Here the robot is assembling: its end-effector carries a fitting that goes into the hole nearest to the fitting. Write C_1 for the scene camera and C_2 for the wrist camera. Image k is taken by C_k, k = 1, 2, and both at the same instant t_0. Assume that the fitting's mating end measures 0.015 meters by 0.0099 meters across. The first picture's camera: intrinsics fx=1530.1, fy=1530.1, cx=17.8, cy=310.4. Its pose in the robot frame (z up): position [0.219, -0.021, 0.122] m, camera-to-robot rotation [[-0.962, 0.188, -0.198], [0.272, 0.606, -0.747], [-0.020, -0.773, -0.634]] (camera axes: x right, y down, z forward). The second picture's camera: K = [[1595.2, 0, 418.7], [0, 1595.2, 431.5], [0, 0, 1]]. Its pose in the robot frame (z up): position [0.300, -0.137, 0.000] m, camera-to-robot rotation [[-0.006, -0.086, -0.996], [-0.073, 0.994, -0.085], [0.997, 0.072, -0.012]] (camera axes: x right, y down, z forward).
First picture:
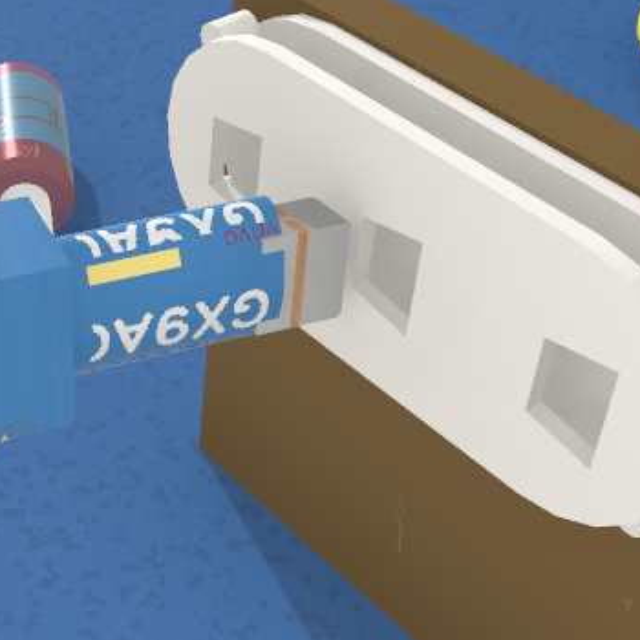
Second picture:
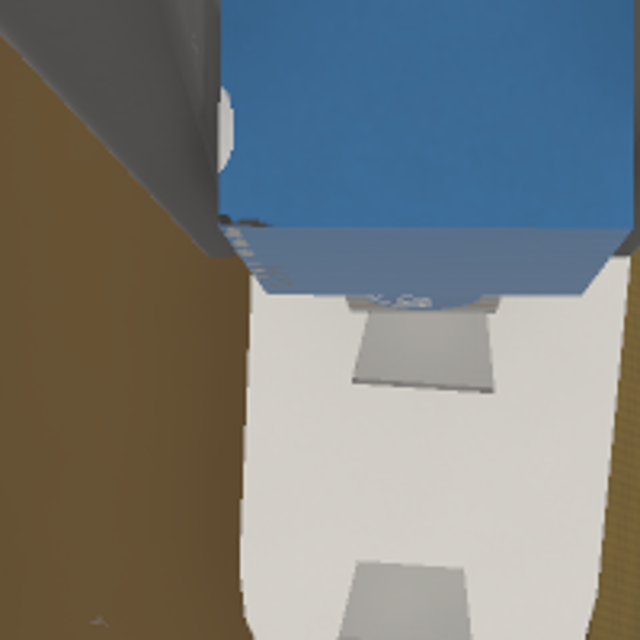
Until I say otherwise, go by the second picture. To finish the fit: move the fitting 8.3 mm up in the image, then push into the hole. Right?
No. That move goes the wrong way. Tilt the fitting's rear end 16° down in the image, pivoting on its leading end. Turn it 4° clockwise, as seen from its rear end. Move the fitting 8.3 mm down in the image. Then slide it straight in.
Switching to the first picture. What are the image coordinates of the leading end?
(329, 250)
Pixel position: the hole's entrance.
(385, 271)
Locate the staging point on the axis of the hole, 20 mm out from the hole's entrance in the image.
(269, 329)
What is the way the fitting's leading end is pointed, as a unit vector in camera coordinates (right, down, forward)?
[0.95, -0.20, 0.23]
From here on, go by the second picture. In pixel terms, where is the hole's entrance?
(426, 341)
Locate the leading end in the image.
(423, 265)
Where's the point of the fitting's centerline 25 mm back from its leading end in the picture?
(424, 222)
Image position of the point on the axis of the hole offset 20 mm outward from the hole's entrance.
(421, 380)
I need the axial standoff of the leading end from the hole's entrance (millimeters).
1.9
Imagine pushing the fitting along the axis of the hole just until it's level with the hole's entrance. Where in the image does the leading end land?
(423, 263)
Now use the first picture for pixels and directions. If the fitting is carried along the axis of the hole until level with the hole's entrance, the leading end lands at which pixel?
(340, 245)
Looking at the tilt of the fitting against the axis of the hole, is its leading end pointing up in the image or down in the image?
Down
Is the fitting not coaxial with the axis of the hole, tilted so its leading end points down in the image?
Yes
